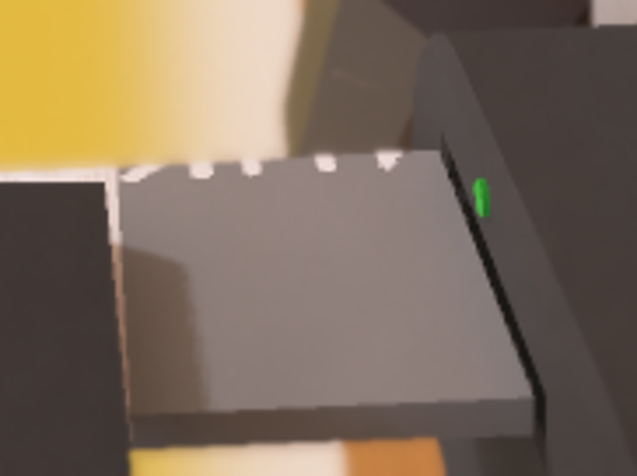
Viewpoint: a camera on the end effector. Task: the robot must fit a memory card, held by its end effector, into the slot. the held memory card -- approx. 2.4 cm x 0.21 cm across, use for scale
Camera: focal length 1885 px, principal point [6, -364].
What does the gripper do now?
It's lined up and straight, so slide it straight in.
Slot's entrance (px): [486, 278]
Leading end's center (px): [484, 276]
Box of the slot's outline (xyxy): [441, 136, 543, 457]
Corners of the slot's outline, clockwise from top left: [441, 136], [543, 396], [543, 457], [442, 187]
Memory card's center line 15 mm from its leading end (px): [211, 289]
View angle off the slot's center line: 80°
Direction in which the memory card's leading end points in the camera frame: [1.00, -0.06, -0.04]

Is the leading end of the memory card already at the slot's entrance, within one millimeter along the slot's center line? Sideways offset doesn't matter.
Yes
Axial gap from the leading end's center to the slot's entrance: 0.2 mm
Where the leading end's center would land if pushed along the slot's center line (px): [487, 276]
